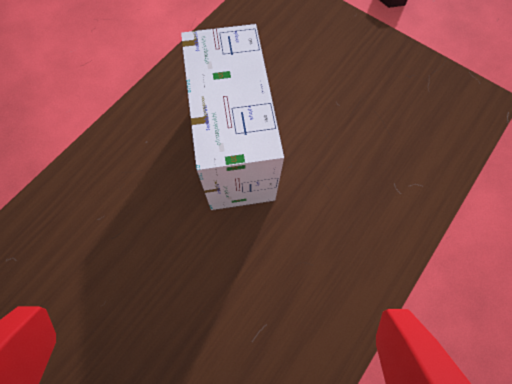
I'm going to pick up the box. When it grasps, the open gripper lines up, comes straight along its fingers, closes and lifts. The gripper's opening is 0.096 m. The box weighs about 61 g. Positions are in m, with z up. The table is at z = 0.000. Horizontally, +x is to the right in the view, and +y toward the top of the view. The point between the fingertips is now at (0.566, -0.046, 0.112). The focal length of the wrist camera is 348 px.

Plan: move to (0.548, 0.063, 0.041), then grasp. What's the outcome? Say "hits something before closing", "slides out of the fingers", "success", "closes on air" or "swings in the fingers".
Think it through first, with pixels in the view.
Open fingertips: (123, 123) and (286, 126)
Their height above the table: 0.041 m
Way in: clear.
The fingers overlap it by 0.046 m from their tips.
Width at the pads: 0.044 m
Once gripped, the pads press on it head-on.
Weight: about 61 g
Center of mass: (232, 123)
The pads can hold that.
Answer: success

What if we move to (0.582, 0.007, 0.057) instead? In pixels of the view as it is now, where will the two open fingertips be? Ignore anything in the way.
(165, 206) and (359, 208)

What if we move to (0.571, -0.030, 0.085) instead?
(111, 275) and (362, 277)

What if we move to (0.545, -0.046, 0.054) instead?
(74, 321) and (289, 323)

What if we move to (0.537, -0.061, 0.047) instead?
(56, 356) and (269, 357)
